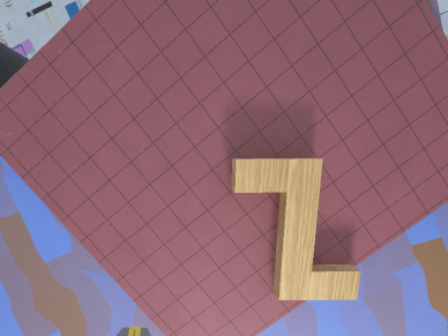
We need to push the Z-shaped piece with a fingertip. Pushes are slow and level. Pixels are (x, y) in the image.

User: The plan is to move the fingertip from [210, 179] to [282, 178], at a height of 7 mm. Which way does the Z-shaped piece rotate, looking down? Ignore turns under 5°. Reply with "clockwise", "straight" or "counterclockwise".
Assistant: clockwise
